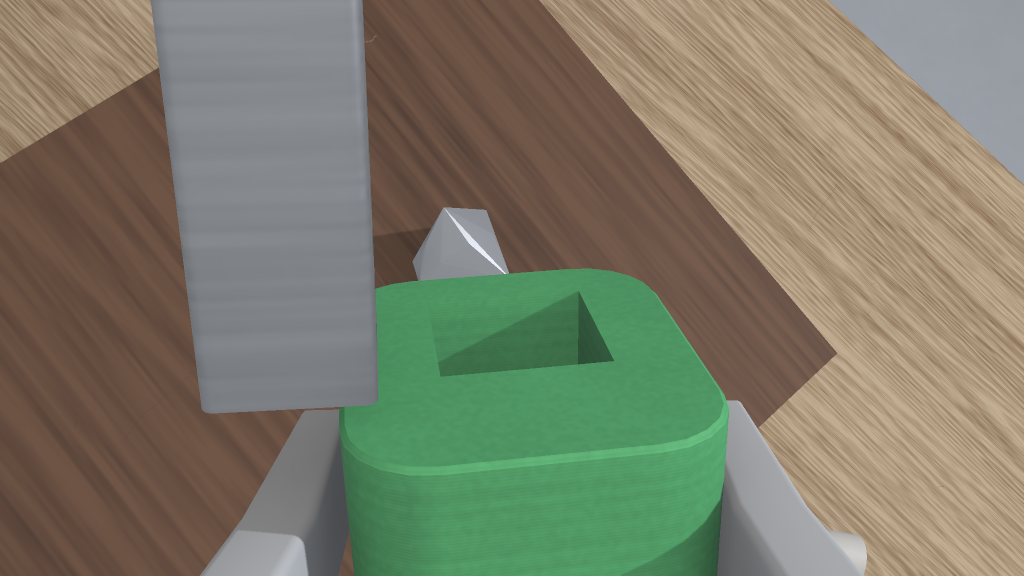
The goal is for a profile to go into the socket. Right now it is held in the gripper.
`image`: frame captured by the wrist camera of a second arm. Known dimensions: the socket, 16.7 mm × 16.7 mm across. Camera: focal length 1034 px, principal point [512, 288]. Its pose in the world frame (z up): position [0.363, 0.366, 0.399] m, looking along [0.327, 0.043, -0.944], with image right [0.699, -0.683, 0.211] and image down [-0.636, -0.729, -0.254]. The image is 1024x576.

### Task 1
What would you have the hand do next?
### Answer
Shift the profile 21.3 mm right and 8.2 mm away from the camera. Then guide it straight in.

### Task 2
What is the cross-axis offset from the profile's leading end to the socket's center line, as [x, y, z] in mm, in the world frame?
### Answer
[20.3, -9.9, -3.6]

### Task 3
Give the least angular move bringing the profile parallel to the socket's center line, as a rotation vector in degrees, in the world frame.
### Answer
[-1, -1, 2]

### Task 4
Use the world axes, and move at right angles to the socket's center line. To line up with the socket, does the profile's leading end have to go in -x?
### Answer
no

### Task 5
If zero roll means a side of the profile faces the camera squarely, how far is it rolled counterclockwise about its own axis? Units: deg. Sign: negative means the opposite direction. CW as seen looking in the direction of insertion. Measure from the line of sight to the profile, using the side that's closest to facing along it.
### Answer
-6

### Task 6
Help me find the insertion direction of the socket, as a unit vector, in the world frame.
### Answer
[-0.43, -0.66, -0.61]

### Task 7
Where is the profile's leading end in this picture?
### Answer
[295, 367]

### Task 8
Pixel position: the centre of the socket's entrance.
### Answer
[515, 330]

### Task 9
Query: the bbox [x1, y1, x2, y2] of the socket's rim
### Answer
[427, 290, 614, 376]

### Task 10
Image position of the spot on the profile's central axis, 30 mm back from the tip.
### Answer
[268, 38]

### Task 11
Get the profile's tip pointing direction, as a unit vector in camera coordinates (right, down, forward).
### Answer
[-0.01, 0.91, 0.41]

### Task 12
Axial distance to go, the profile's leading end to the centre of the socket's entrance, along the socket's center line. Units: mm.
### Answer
1.9 mm

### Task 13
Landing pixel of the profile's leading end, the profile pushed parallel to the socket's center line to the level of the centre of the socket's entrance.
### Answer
[297, 385]
